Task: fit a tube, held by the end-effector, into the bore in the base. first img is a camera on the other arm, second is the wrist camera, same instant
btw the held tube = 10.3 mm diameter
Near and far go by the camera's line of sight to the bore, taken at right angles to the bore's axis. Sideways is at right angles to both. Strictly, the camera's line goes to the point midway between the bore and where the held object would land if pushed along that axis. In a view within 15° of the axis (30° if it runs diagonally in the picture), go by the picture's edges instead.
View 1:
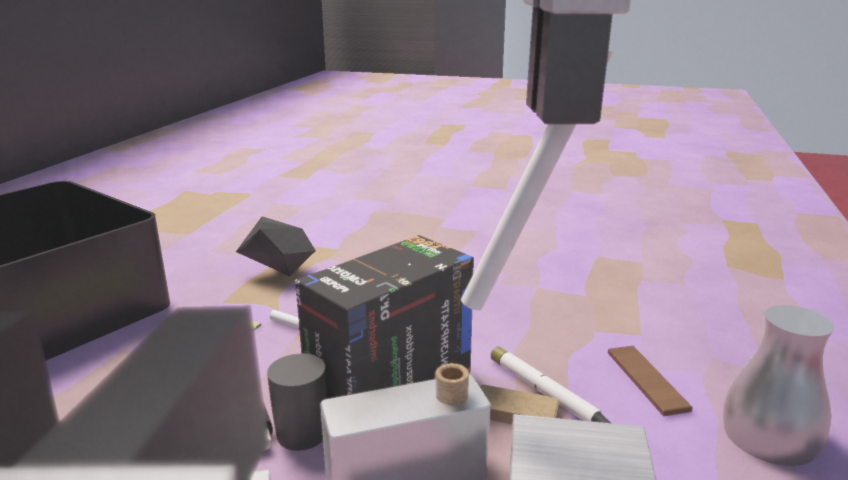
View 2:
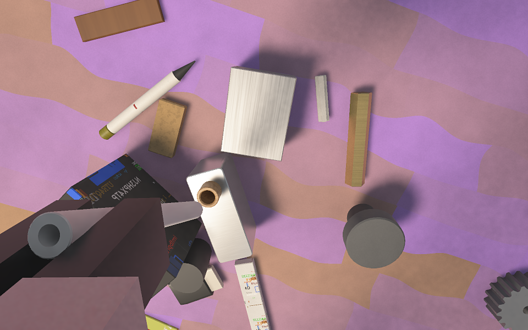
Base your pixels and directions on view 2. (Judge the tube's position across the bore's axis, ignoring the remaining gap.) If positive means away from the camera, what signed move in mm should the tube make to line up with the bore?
+7 mm
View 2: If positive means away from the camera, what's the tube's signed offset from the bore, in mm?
-7 mm
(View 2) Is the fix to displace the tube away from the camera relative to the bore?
Yes
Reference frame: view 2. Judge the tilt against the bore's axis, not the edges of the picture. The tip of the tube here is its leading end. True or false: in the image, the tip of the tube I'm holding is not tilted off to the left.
True
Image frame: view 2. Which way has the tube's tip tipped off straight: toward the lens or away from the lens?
Away from the lens, by 20°.
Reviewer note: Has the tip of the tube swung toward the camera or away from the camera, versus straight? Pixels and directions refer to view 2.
The tip has swung 20° away from the camera.
